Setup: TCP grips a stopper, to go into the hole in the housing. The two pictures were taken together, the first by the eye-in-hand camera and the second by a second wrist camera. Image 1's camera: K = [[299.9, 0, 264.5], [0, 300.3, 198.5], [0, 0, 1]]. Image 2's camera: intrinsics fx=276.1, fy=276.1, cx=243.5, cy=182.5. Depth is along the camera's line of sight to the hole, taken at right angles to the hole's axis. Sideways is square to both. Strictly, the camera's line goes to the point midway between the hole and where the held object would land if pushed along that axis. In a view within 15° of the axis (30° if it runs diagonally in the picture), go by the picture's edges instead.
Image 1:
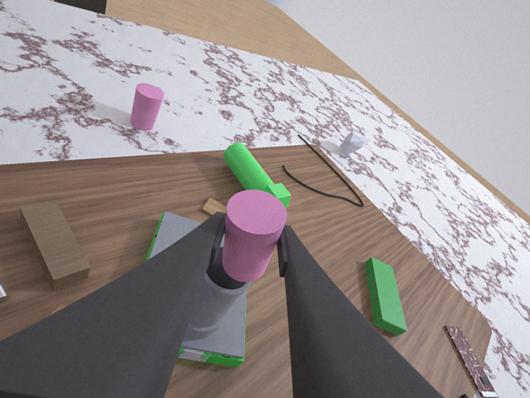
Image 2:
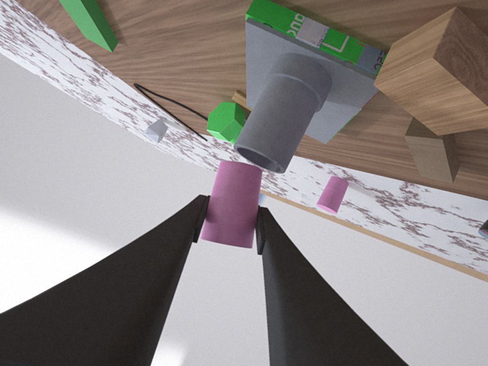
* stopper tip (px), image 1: (244, 262)
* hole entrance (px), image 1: (227, 267)
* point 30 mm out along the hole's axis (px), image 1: (254, 230)
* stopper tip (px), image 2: (241, 167)
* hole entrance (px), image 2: (258, 160)
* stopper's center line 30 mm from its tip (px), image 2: (228, 229)
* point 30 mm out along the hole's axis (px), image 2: (229, 215)
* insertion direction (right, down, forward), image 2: [0.46, -0.88, 0.12]
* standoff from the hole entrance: 7 mm
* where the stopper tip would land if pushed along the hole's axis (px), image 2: (247, 154)
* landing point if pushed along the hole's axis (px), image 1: (238, 270)
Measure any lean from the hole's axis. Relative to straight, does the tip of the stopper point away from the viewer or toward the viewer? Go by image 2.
away
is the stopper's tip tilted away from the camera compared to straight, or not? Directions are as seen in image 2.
yes
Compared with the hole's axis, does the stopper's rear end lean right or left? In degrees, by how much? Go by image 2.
right, 16°
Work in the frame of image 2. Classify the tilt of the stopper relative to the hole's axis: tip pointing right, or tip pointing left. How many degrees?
left, 16°
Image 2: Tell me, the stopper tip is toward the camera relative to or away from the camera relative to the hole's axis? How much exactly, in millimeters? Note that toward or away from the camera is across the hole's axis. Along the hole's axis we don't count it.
away, 1 mm
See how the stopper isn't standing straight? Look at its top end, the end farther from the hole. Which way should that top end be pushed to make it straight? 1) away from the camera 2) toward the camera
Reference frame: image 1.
1
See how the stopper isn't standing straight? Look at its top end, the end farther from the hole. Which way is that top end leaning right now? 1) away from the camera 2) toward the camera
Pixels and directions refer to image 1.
2
